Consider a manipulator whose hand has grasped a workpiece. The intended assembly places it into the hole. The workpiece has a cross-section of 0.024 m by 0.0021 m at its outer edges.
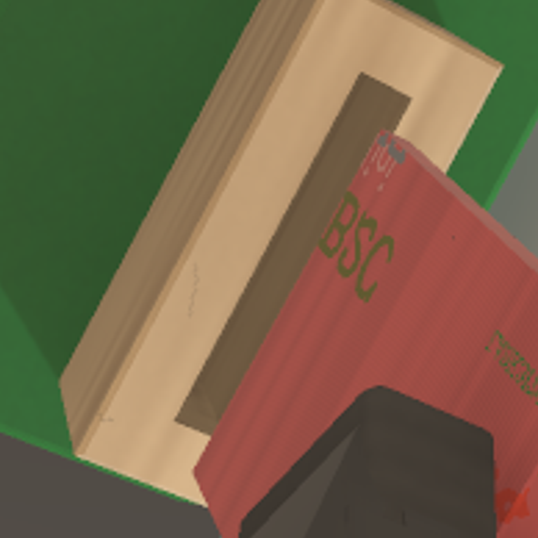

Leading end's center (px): (299, 306)
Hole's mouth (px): (293, 259)
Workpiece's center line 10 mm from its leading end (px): (348, 375)
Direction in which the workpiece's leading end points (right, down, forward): [-0.36, -0.30, 0.88]
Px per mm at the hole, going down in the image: 14.7
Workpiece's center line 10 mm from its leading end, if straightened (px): (336, 364)
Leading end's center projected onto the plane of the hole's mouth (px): (273, 266)
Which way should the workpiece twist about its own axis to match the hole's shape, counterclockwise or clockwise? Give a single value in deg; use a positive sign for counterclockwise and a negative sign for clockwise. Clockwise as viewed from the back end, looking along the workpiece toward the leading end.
0
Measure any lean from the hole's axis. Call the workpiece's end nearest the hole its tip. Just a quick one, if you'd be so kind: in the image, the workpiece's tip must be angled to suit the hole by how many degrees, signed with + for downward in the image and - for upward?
+4°
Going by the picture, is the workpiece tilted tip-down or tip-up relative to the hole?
tip-up
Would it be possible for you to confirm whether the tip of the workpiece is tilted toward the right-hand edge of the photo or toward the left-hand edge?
It is tilted toward the left-hand edge.
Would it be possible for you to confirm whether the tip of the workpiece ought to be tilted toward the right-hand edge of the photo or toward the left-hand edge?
It ought to be tilted toward the right-hand edge.
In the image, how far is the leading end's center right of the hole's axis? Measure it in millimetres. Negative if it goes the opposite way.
-1
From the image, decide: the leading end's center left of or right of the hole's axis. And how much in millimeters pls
Left, 1 mm
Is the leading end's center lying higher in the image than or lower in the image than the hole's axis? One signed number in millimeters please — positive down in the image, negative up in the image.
0
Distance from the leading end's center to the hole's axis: 1 mm
